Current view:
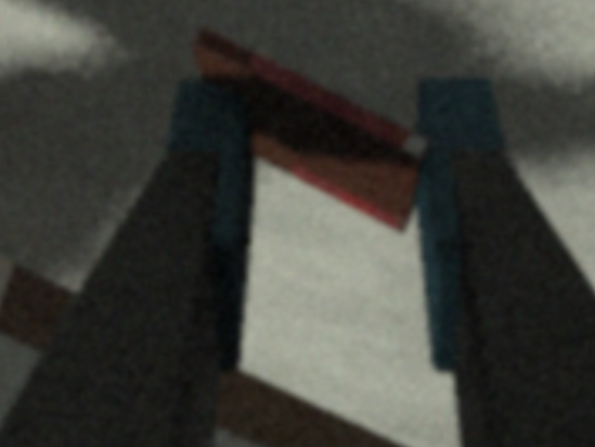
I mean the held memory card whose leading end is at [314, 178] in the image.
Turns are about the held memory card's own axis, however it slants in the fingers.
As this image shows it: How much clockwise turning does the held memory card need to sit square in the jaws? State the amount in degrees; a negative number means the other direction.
-28

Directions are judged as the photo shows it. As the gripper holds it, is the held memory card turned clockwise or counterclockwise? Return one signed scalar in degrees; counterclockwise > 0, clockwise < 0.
-28

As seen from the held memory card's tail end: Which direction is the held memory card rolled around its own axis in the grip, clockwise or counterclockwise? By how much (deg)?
Clockwise, 28 degrees

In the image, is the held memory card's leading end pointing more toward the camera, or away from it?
Away

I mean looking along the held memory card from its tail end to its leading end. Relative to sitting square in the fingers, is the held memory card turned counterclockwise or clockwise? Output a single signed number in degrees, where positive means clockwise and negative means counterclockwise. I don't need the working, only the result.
28
